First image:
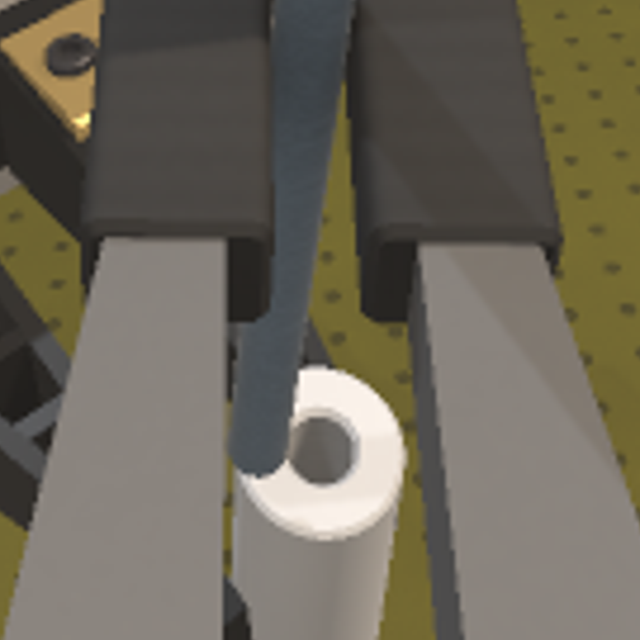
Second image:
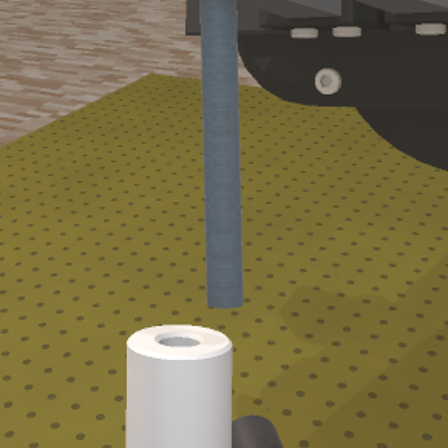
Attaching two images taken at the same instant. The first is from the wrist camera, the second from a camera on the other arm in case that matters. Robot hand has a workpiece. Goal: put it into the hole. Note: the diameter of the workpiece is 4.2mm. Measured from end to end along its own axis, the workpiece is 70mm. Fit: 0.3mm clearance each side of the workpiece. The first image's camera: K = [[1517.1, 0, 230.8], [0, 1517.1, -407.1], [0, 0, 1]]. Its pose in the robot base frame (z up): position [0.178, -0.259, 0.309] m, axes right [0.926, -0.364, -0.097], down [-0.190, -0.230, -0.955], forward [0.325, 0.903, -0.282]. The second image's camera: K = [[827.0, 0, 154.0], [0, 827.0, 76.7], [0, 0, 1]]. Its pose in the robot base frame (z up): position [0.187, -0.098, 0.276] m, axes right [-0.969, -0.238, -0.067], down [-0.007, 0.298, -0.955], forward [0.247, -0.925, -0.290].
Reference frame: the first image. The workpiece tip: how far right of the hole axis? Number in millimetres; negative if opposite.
-4.4
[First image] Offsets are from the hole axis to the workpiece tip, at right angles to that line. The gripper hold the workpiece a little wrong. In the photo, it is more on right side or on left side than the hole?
Left side
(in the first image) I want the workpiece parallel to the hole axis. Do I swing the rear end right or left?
left
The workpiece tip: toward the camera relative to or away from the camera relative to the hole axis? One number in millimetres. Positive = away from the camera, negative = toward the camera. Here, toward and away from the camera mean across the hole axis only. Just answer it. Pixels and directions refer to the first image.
-2.8
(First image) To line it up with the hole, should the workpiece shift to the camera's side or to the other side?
the other side
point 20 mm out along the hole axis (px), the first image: [336, 281]
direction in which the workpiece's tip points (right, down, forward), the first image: [-0.06, 0.84, 0.55]
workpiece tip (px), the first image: [257, 446]
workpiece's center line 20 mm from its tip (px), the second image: [221, 127]
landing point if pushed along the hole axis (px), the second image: [224, 342]
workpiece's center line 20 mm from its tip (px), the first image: [279, 273]
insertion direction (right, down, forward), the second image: [-0.01, 1.00, -0.01]
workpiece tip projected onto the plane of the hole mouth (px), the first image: [255, 478]
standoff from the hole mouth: 4.3 mm
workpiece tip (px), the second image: [225, 304]
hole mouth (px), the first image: [320, 446]
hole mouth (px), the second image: [179, 339]
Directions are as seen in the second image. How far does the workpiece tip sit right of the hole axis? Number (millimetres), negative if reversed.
5.1
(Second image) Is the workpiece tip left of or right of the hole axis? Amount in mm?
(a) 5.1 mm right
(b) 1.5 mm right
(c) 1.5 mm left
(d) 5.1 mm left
a
